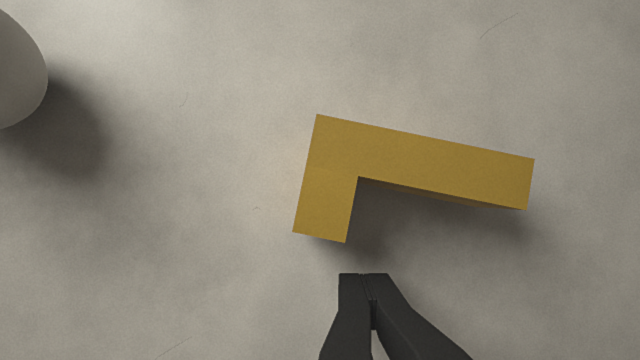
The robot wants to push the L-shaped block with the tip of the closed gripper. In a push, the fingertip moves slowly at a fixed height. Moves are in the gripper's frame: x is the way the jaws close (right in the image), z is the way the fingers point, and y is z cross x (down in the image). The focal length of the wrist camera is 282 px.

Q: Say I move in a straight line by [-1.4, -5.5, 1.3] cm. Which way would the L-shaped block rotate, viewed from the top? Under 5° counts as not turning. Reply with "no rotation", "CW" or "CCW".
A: CW
